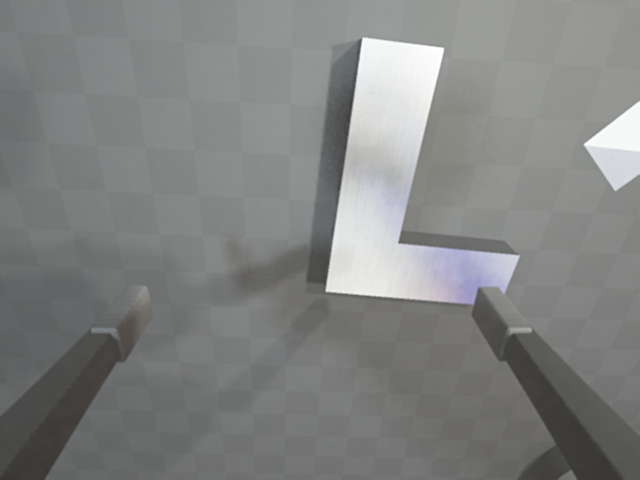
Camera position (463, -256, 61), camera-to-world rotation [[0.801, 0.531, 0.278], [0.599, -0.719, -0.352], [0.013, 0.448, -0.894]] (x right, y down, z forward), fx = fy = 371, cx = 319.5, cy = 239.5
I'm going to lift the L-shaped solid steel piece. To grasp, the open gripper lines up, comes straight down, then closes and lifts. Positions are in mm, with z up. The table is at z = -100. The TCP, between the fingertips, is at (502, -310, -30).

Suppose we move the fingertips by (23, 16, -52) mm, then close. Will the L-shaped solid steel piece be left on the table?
Yes.

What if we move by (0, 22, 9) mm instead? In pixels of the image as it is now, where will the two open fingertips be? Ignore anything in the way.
(175, 262) and (551, 263)

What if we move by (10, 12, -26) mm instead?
(221, 248) and (490, 249)

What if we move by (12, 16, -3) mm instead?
(217, 279) and (539, 279)

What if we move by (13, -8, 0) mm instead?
(177, 337) and (482, 337)

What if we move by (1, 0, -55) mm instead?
(204, 226) and (426, 227)

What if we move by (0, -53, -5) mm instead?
(91, 391) and (358, 390)

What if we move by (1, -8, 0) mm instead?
(141, 320) and (455, 320)
